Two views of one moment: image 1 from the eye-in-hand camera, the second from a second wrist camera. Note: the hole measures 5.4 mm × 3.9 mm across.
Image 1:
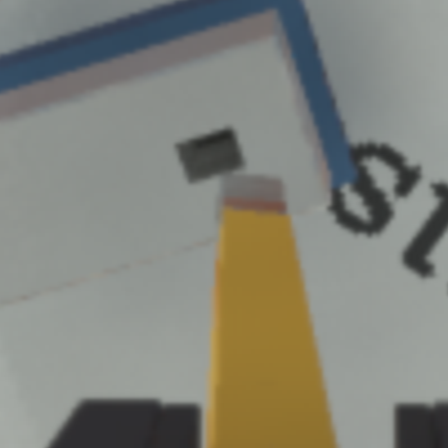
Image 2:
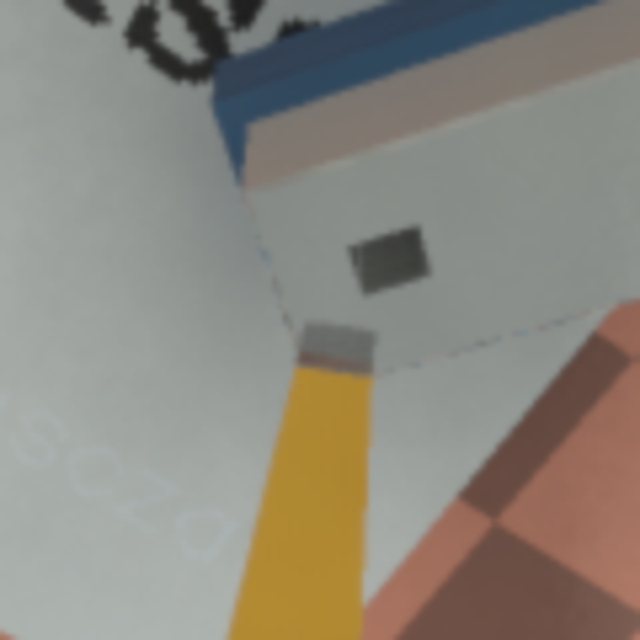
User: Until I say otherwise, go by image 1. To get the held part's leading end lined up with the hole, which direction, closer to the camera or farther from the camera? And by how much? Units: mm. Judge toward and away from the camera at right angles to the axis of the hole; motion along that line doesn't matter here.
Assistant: 1 mm farther

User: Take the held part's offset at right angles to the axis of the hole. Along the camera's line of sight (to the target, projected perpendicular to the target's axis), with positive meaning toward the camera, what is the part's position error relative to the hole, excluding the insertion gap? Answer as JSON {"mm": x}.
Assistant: {"mm": 1}

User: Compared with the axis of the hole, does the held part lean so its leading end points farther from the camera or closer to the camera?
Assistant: closer

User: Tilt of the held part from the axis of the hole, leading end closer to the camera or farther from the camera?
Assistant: closer

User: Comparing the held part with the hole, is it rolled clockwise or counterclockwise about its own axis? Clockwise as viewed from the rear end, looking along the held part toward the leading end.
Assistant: clockwise

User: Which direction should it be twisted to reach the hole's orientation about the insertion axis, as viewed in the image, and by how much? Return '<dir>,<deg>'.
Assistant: counterclockwise,25.1

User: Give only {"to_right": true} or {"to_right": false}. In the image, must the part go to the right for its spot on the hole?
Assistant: {"to_right": false}

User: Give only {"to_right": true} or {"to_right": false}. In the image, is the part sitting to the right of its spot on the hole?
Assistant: {"to_right": true}

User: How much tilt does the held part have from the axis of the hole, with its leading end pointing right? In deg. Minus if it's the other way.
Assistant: -3.4
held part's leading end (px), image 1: [248, 183]
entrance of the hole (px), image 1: [210, 155]
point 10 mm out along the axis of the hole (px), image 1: [204, 190]
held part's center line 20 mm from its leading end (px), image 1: [255, 294]
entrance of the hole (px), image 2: [389, 261]
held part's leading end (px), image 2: [338, 337]
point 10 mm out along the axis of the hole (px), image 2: [391, 327]
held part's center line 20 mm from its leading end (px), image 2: [319, 470]
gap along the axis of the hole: 10 mm
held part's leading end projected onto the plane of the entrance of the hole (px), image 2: [340, 270]
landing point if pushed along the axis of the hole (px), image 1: [251, 148]
